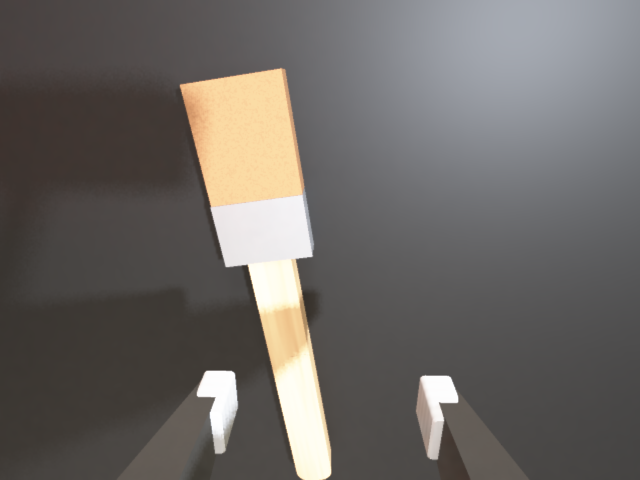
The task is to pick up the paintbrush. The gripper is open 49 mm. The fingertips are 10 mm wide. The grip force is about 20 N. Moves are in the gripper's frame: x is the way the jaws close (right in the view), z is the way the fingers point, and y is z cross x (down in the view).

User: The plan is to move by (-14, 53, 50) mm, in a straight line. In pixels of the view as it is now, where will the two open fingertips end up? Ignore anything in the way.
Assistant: (239, 402) and (351, 404)

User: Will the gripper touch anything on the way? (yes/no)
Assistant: no
